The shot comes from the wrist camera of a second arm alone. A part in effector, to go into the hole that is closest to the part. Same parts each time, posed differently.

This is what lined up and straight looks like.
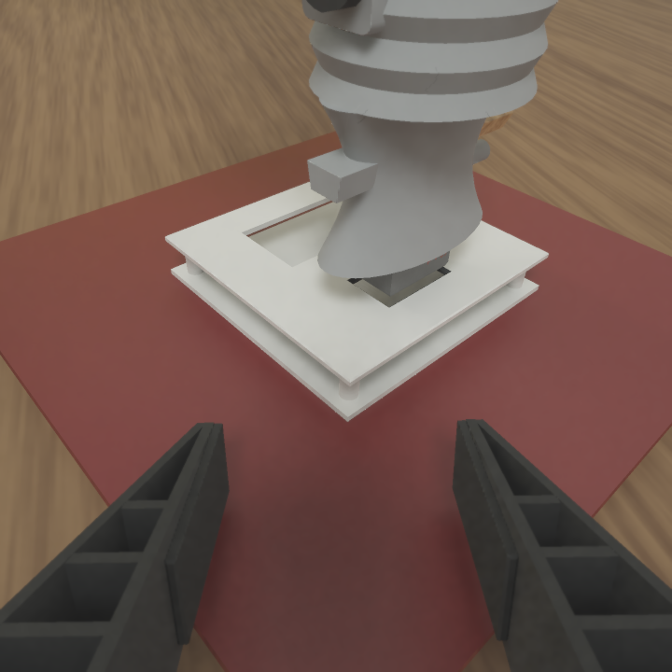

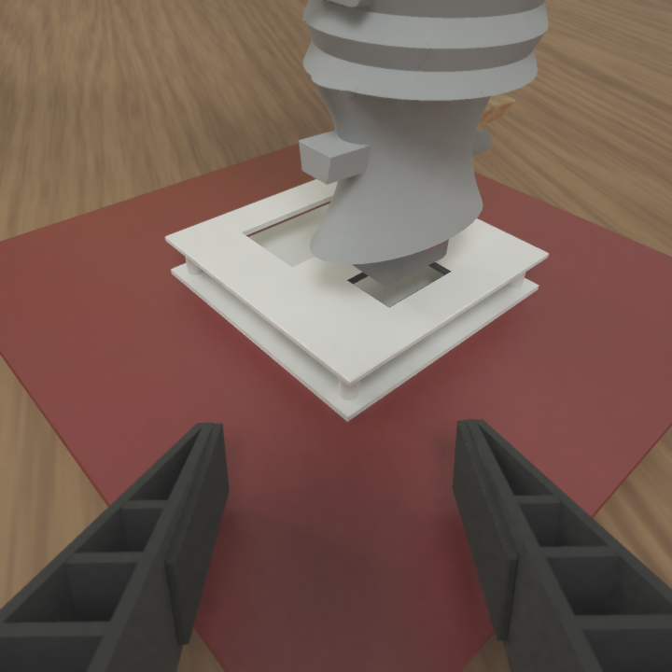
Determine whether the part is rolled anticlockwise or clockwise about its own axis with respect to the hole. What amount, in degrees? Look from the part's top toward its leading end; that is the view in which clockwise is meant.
Clockwise, 2°
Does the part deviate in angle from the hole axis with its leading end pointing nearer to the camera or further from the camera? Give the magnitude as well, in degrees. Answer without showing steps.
Nearer, 1°
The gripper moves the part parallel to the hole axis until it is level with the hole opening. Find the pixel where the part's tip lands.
(395, 278)
